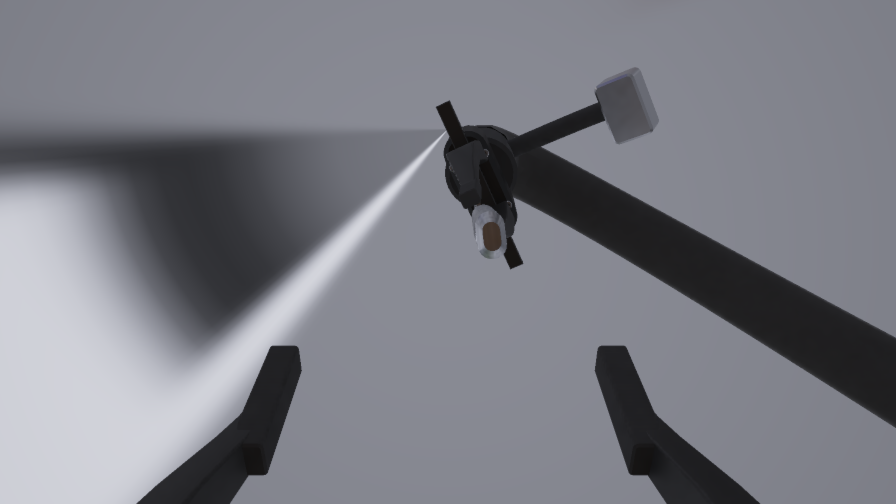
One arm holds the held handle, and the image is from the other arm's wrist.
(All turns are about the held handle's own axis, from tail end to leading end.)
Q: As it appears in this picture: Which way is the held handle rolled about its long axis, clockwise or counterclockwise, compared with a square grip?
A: clockwise
